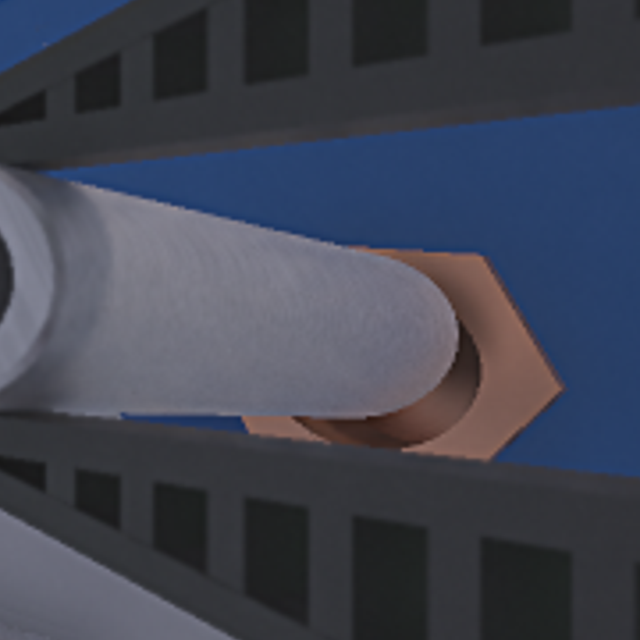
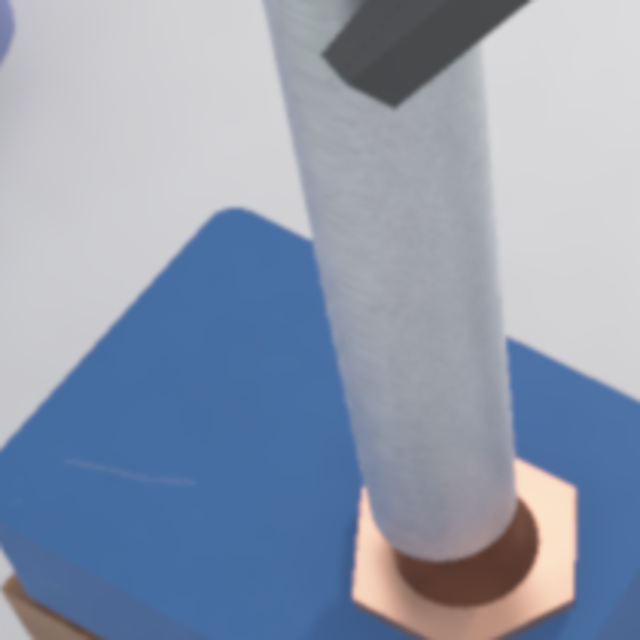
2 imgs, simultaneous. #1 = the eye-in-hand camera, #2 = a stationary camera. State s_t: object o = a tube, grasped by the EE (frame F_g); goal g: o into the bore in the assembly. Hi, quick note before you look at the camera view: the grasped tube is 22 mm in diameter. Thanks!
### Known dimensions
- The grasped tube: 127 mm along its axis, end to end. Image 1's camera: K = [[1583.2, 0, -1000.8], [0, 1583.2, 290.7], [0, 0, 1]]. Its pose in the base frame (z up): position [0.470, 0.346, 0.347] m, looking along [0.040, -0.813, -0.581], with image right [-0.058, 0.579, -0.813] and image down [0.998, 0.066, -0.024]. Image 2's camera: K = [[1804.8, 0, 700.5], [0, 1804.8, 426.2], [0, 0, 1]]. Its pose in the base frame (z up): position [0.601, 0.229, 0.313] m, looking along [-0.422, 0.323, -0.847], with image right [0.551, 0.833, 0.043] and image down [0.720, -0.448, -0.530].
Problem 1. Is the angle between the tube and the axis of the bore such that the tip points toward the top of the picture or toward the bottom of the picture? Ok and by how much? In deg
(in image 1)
2° down
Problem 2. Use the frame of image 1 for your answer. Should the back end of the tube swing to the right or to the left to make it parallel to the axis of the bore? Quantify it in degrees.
1° left
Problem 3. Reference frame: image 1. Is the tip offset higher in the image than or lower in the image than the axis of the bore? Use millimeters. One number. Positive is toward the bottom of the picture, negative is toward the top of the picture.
-4.5
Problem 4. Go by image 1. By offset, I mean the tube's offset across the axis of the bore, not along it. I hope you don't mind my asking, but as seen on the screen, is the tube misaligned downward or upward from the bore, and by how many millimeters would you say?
Upward, 4.5 mm
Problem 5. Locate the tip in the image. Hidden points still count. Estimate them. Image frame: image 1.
(347,334)
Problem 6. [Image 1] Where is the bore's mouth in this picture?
(371,368)
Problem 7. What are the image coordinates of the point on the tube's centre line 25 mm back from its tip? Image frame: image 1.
(289,327)
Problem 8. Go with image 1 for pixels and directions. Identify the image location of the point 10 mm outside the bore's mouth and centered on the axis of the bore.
(347,368)
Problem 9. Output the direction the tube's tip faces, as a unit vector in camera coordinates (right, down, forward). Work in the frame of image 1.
[0.80, 0.05, 0.60]
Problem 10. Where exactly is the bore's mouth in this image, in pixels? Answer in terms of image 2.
(466,542)
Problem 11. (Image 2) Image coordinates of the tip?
(443,495)
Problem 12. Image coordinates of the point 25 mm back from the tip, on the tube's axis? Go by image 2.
(429,399)
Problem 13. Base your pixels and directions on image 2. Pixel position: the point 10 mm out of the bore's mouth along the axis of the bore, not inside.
(461,509)
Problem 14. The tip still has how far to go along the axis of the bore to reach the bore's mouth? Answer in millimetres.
8.2 mm
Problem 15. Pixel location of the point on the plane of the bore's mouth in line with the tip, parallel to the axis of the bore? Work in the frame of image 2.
(447,522)
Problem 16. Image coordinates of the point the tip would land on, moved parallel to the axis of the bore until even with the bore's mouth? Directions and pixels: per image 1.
(367,335)
